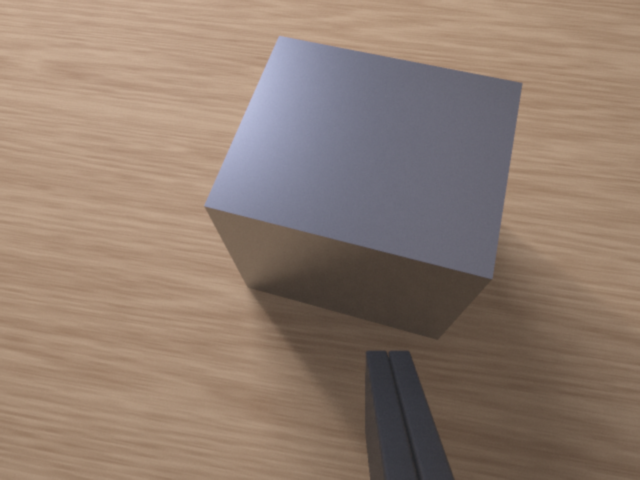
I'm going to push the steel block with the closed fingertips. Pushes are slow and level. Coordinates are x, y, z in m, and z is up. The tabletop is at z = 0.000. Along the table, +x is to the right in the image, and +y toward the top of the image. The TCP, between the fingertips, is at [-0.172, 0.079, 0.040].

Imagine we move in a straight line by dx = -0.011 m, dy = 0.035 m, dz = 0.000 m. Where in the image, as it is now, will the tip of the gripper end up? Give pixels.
[328, 231]

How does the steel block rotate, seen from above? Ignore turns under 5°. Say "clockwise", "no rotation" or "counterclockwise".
clockwise

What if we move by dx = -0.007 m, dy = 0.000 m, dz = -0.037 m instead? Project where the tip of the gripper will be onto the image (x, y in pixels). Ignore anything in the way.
[347, 406]
